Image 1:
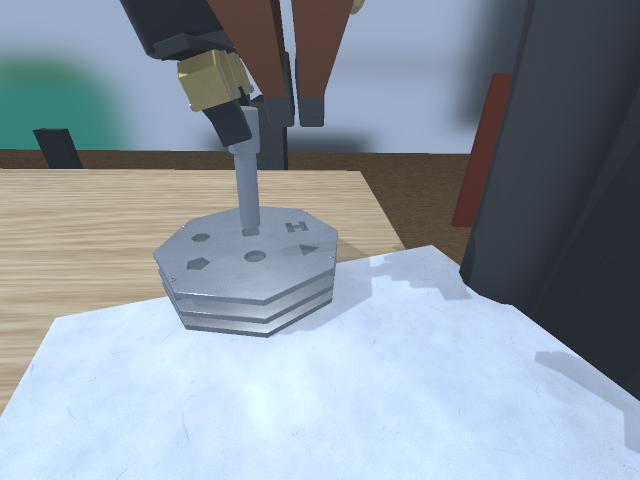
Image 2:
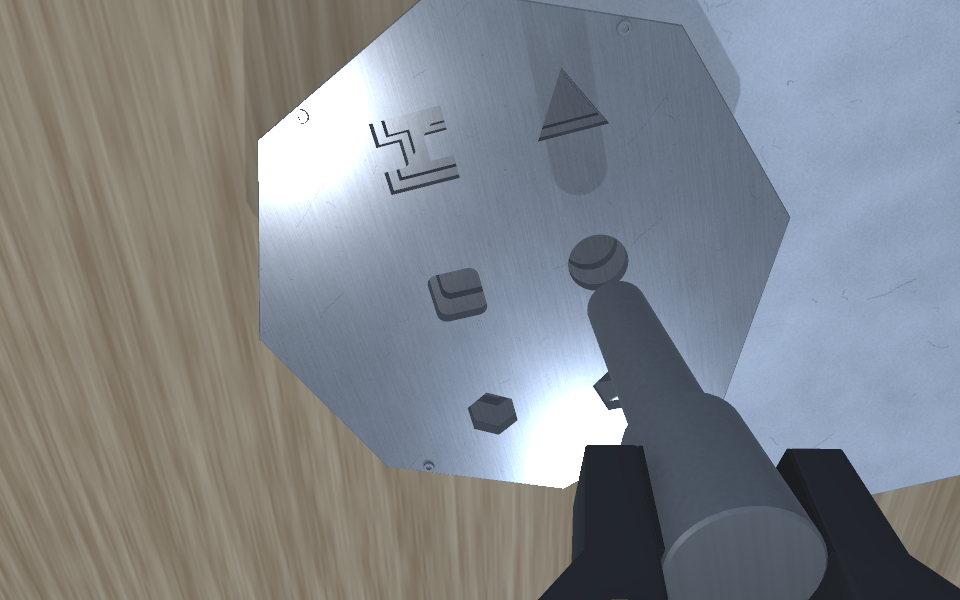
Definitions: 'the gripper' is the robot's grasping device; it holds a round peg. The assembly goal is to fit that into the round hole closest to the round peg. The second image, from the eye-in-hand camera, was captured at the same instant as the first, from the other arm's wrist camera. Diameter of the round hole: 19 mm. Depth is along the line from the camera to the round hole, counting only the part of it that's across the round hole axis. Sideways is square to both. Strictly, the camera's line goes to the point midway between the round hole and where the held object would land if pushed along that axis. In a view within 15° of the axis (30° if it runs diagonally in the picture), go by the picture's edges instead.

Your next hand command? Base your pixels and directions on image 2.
It's lined up and straight, so push it straight in.
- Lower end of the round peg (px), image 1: (250, 225)
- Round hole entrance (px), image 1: (255, 256)
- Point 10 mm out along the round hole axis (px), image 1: (254, 246)
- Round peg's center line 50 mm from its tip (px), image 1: (245, 166)
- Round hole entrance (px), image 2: (598, 263)
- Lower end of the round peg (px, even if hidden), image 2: (615, 306)
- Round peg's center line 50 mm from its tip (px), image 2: (665, 408)
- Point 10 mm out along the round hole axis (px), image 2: (603, 275)
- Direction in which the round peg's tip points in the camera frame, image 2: [0.01, -0.39, 0.92]
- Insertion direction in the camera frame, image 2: [0.02, -0.41, 0.91]
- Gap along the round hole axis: 30.6 mm
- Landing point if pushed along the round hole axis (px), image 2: (597, 266)
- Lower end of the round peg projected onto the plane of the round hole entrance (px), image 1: (254, 256)
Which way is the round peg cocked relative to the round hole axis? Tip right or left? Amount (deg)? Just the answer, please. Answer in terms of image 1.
Left, 1°
